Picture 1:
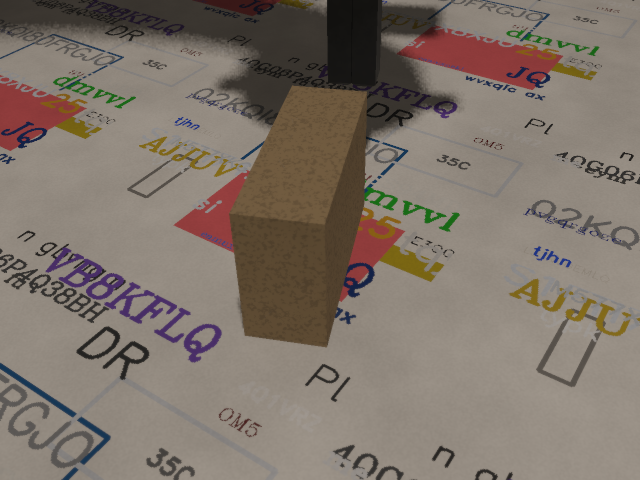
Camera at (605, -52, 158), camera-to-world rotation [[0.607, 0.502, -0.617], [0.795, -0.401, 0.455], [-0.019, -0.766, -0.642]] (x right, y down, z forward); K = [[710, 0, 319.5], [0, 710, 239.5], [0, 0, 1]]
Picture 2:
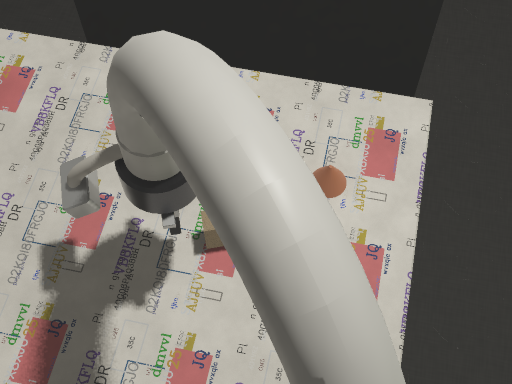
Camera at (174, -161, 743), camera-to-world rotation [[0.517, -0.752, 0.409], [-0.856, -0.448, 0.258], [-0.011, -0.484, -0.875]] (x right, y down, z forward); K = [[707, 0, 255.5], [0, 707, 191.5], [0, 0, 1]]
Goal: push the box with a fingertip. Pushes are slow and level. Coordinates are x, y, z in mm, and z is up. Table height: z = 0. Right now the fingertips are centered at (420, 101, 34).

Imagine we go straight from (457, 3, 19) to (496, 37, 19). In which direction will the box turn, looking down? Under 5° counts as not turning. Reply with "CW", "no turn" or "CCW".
CCW
